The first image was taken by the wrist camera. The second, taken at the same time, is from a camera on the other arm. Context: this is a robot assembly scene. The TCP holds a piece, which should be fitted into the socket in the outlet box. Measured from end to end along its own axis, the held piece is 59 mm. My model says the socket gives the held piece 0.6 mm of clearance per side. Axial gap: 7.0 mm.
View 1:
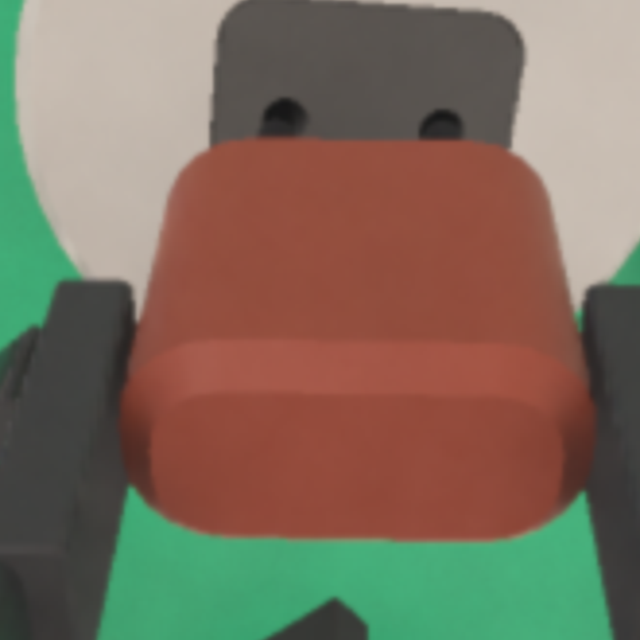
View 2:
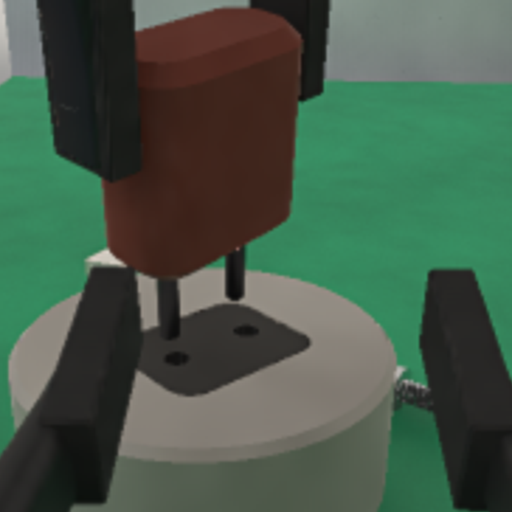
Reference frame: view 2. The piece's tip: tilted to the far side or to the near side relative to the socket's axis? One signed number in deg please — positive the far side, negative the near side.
+10

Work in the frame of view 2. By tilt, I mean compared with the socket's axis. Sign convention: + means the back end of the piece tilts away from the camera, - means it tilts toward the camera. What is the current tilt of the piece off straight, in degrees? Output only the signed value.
-10

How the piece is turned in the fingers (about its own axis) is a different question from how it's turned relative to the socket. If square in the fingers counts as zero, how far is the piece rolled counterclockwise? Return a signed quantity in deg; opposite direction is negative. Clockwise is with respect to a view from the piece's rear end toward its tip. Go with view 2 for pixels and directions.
0

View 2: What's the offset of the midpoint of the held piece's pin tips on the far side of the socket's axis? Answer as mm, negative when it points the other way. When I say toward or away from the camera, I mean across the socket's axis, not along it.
-0.1

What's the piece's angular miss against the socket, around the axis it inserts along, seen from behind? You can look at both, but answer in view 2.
6 degrees counterclockwise

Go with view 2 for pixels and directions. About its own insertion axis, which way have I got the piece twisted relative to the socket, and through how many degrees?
Counterclockwise, through 6 degrees.

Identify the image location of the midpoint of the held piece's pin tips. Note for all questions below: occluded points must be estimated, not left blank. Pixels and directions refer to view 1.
(359, 135)

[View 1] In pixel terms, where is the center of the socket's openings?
(363, 125)

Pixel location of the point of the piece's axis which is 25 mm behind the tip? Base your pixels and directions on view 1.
(357, 249)

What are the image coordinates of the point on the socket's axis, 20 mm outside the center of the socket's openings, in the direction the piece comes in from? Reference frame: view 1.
(386, 186)

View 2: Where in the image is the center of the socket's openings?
(212, 344)

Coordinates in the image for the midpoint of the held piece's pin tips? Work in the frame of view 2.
(203, 315)

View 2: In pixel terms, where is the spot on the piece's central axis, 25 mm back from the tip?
(202, 210)

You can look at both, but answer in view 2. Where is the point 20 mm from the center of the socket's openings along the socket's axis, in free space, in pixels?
(211, 257)

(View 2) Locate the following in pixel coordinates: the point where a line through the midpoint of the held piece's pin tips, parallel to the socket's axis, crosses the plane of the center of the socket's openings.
(203, 344)

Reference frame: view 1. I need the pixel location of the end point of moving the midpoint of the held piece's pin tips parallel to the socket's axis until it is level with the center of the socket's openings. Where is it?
(352, 116)

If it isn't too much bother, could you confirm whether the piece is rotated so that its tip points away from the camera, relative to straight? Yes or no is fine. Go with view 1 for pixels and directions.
No
